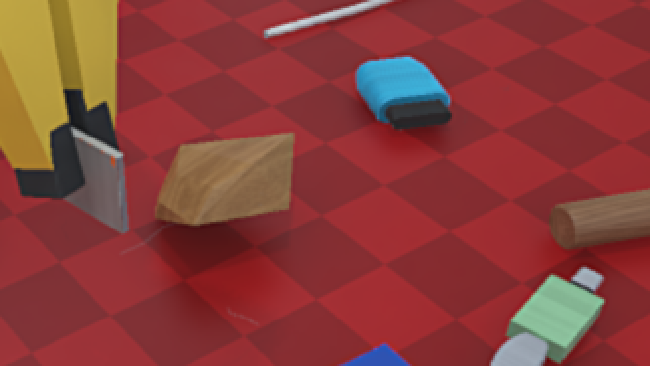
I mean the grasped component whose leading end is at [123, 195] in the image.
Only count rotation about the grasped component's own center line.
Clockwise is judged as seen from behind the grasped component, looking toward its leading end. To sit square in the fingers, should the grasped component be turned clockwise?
No

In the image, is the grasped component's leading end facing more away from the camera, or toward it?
Toward

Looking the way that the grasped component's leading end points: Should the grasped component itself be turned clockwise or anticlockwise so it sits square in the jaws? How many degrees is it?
Anticlockwise, 11°

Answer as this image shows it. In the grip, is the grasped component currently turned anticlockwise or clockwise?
Anticlockwise

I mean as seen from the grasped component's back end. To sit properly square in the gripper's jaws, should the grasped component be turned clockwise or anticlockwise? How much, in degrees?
Anticlockwise, 11°
